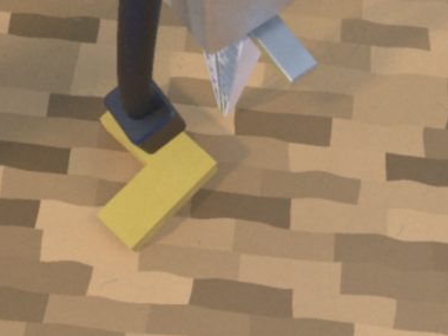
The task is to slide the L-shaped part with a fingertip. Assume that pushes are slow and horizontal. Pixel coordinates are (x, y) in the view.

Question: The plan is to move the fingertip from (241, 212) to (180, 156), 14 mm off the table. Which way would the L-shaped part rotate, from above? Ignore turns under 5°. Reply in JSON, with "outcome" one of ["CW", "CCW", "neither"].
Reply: {"outcome": "CCW"}
